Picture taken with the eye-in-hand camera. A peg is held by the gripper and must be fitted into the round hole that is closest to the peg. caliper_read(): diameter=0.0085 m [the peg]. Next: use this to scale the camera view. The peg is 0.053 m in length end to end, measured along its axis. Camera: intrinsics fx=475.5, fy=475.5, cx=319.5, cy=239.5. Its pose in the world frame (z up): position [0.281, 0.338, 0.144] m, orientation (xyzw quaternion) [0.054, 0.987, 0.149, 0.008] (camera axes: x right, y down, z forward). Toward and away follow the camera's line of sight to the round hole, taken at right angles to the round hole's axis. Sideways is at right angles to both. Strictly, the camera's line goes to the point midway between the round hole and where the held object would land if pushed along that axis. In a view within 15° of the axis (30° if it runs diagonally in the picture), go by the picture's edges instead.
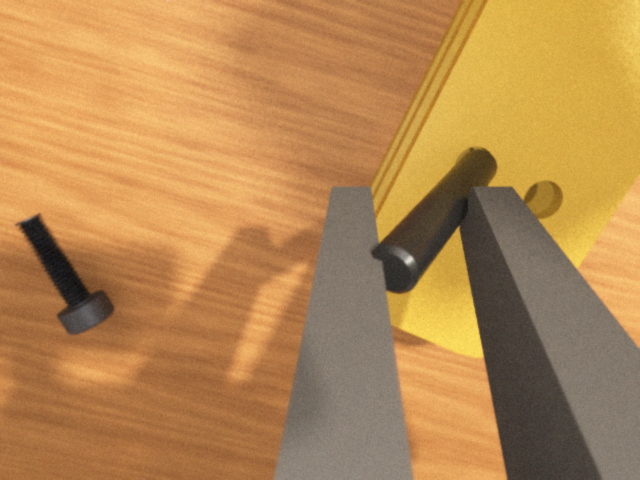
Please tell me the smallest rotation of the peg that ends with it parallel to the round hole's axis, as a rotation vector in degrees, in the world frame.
[8, -32, 0]
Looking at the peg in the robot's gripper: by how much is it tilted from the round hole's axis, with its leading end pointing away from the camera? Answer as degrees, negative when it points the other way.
25
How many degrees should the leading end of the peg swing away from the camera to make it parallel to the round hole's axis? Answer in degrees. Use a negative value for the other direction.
-25
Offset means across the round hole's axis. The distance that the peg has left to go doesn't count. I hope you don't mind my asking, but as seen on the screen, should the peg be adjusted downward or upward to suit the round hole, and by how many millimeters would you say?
Downward, 0.7 mm
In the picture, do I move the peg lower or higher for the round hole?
Move it lower in the picture.
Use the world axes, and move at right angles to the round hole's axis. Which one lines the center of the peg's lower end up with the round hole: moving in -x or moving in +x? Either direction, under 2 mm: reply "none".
none
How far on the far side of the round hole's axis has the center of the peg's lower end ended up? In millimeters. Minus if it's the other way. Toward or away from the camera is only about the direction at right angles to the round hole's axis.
0.2
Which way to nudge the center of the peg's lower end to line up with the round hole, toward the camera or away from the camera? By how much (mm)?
Toward, 0.2 mm
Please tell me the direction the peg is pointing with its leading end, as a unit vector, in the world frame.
[-0.53, -0.13, -0.84]
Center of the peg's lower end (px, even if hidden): [479, 165]
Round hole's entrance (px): [474, 166]
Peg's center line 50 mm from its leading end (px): [396, 264]
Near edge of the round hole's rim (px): [456, 158]
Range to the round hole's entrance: 12.1 cm
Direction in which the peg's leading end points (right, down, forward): [0.51, -0.42, 0.75]
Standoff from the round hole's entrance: 2.0 mm
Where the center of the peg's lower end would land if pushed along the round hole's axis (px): [476, 164]
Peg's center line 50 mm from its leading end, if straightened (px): [599, 220]
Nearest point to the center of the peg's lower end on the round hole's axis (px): [477, 167]
